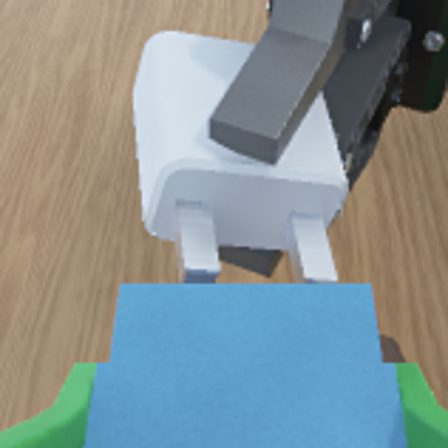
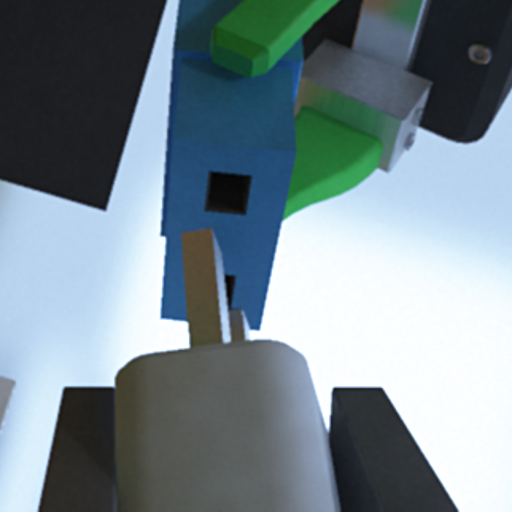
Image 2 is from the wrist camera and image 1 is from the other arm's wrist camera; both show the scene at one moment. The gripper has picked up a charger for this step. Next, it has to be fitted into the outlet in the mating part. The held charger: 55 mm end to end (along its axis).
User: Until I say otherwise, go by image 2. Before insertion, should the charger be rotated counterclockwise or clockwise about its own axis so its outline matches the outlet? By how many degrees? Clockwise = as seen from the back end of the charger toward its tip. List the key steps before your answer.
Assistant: Across its tip, its midline runs from [203, 282] to [231, 278]
Matched to the outlet, that would run from [203, 280] to [232, 280]
So it's rolled about 16° counterclockwise
=> 16 degrees clockwise
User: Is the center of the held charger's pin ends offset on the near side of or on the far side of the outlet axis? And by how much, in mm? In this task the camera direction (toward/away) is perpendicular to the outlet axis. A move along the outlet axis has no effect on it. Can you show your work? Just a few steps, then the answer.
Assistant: Image 2: tip at [217, 280], outlet at [220, 244]
Image 1: tip at [260, 283], outlet at [245, 317]
Let g be the gap along the axis, d the offset away from image 2's camera, and s the offset to the right in image 2
s ≈ -0.2 mm
In image 2 it looks 4.9 mm out along the axis: 0.77 g + 0.64 d = 4.9
In image 1 it looks 2.6 mm across the axis (right is positive): -1.0 d + 0.06 s = 2.6
Solving: g = 8.5 mm, d = -2.6 mm
=> 2.6 mm to the near side
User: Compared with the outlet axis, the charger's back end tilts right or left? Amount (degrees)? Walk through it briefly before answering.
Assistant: Tip at [217, 280]
20 mm back along its center line: [232, 430]
If it were straight, that would be at [211, 418]
The difference has a component of 21.6 px right
At about 8.39 px/mm, that's 21.6 / 8.39 = 2.6 mm
Its back end leans asin(2.6 / 20) = 7° that way, so its tip points left
=> 7 degrees right
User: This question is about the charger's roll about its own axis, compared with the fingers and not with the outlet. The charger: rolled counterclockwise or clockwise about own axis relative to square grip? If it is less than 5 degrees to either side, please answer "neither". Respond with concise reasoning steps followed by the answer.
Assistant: Across its tip, its midline runs from [203, 282] to [231, 278]
Square in the fingers, that would run from [203, 280] to [232, 280]
So it's rolled about 16° counterclockwise
=> counterclockwise
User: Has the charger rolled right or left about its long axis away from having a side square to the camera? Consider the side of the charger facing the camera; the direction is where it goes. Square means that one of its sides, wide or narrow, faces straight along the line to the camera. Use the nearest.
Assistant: left
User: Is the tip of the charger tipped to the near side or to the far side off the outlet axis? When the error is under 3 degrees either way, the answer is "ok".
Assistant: near side
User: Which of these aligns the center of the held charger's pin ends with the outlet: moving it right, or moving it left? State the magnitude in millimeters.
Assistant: 0.2 mm right
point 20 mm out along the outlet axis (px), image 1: [245, 238]
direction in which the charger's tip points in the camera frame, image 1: [0.13, 0.80, -0.59]
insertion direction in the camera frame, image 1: [0.00, 0.72, -0.70]
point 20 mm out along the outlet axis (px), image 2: [215, 366]
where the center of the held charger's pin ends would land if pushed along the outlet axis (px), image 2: [219, 232]
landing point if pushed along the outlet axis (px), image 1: [260, 319]
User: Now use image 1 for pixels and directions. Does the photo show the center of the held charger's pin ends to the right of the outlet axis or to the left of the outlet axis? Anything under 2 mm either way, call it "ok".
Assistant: right
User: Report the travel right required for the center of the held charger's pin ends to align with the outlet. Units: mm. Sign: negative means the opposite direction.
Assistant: -2.6
